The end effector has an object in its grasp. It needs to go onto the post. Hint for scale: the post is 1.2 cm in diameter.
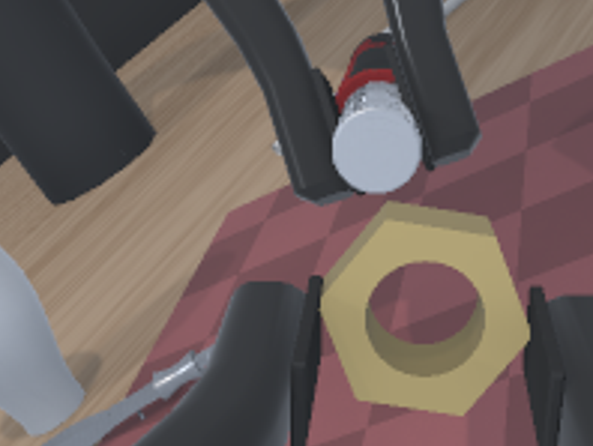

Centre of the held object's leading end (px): (423, 292)
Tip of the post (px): (376, 151)
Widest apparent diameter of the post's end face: 88 px
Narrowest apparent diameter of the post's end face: 86 px
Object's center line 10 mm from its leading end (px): (425, 318)
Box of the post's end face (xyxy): [332, 107, 420, 193]
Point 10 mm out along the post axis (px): (375, 165)
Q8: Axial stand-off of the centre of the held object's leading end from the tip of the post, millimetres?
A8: Can't tell exactly when looking along the axis: roughly 17 to 32 mm. A side view would help.
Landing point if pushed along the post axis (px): (418, 237)
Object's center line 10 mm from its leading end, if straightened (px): (426, 321)
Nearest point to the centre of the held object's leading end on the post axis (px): (373, 188)
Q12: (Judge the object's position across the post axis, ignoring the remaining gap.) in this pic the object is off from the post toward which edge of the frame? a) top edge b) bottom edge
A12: b
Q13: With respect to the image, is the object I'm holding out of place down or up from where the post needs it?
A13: down
